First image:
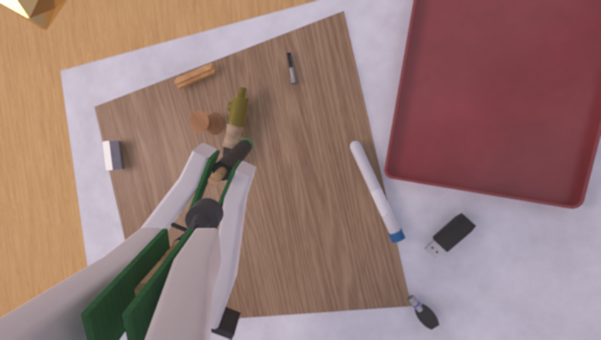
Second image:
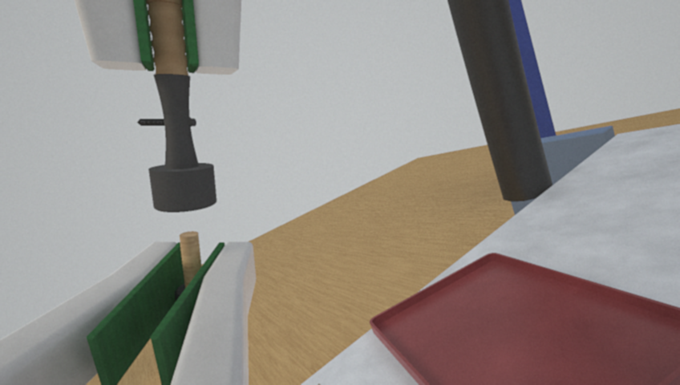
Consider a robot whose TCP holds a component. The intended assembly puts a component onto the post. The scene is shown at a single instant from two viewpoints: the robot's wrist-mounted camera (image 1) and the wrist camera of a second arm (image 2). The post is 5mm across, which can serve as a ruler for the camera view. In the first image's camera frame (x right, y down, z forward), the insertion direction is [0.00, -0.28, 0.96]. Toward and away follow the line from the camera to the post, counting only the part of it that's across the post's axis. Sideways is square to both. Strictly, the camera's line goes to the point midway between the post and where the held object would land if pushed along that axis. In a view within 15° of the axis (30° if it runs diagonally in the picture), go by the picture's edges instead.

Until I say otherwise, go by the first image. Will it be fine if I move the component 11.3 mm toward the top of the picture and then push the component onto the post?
Yes. It's already straight, so go ahead.
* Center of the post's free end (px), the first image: (213, 181)
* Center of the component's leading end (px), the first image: (208, 212)
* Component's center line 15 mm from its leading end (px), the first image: (197, 227)
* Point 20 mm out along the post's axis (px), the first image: (199, 196)
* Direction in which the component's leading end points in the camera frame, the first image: [0.01, -0.28, 0.96]
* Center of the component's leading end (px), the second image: (186, 204)
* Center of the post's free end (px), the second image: (188, 234)
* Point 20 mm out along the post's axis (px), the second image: (181, 164)
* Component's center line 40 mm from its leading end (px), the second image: (167, 30)
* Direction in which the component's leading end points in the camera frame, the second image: [0.00, 0.97, 0.23]
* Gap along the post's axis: 11.5 mm
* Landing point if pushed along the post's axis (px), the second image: (191, 247)
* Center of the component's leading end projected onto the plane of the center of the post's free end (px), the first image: (215, 202)
